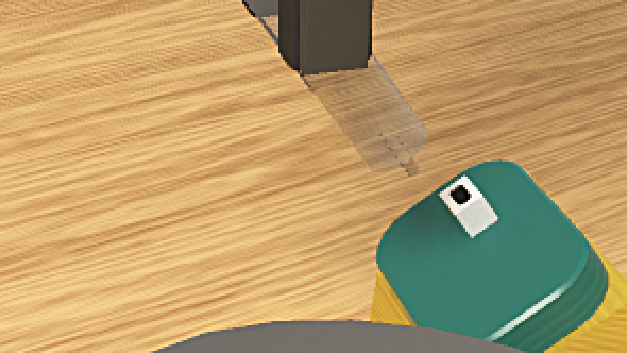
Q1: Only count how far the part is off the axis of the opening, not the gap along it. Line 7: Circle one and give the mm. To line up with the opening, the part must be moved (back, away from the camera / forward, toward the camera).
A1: Back, away from the camera, 16.1 mm
